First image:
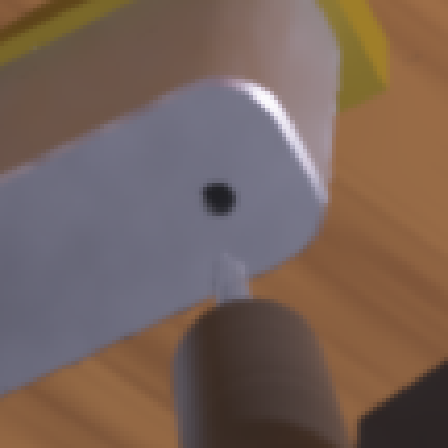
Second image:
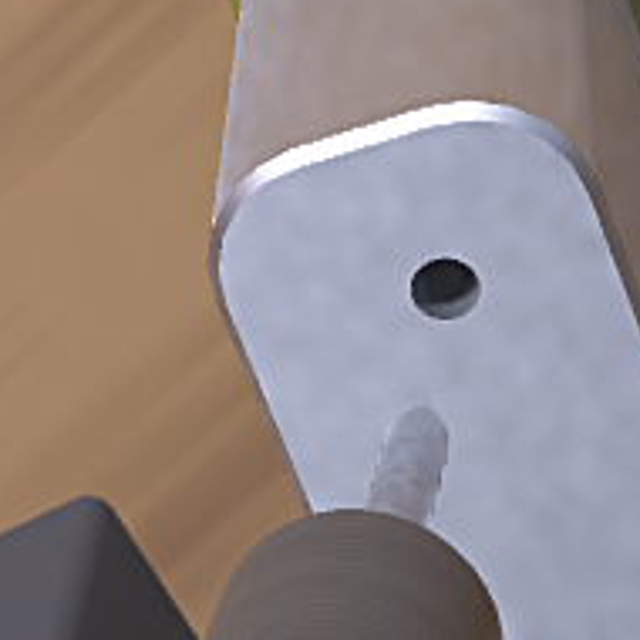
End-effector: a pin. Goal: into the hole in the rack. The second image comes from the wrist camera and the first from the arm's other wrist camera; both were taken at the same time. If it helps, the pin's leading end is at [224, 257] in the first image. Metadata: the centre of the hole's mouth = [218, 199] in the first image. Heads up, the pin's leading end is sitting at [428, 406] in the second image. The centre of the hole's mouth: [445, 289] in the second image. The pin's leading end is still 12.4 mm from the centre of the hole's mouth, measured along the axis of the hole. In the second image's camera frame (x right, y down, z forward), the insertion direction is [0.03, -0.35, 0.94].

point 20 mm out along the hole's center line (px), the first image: [193, 314]
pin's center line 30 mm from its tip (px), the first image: [258, 418]
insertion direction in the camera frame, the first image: [0.03, -0.21, 0.98]
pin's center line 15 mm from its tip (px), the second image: [384, 558]
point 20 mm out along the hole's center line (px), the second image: [442, 549]
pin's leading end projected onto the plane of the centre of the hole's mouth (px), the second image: [430, 254]
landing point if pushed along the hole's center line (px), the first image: [237, 189]

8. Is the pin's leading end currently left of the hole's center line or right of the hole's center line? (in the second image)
left

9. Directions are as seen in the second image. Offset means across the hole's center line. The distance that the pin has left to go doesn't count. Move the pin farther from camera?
Yes

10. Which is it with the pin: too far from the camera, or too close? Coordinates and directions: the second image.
Too close to the camera, 2 mm.

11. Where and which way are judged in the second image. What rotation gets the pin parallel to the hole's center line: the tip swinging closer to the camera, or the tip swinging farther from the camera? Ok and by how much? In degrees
closer, 10 deg

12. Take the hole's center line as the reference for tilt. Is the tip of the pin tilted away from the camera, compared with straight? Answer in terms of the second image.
Yes

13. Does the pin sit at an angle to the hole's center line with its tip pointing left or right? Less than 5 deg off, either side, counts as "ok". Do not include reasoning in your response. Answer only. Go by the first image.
left
